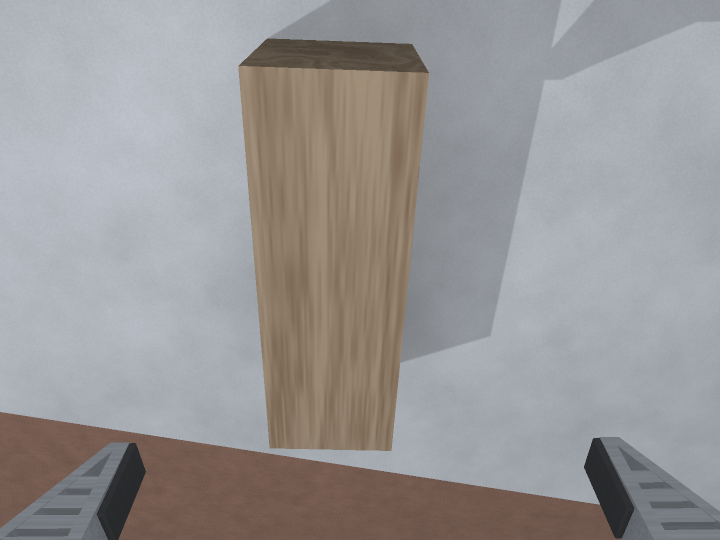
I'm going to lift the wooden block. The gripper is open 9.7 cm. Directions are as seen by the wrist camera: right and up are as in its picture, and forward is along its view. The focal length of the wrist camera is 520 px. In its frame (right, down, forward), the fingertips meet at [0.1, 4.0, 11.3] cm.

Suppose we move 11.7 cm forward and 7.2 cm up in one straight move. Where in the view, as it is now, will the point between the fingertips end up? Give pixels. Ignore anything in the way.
[361, 198]

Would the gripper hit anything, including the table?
Yes

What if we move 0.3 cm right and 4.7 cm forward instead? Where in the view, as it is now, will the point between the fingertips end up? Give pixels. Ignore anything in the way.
[373, 400]

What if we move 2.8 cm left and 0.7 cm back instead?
[229, 465]

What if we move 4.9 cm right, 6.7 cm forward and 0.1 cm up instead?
[505, 381]

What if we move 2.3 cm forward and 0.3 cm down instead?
[363, 432]
